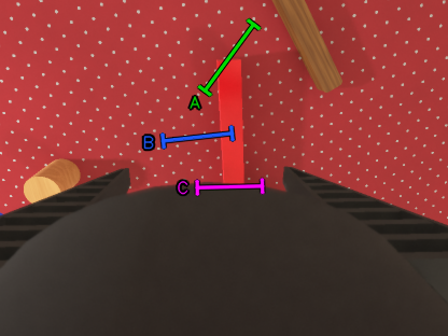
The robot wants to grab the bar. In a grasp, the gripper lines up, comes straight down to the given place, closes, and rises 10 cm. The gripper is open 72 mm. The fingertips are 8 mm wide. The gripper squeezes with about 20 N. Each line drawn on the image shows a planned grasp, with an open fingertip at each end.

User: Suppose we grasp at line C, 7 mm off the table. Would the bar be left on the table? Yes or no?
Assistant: No
